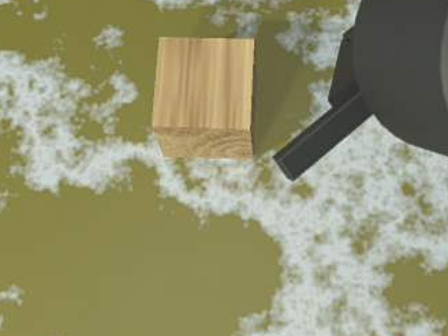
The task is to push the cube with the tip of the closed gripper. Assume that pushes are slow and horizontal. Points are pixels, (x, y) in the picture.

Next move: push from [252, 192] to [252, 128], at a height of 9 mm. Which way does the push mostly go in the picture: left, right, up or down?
up

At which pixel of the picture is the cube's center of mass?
[207, 99]

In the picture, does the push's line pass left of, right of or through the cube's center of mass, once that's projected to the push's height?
Right of it

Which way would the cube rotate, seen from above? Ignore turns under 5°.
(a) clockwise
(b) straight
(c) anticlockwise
c
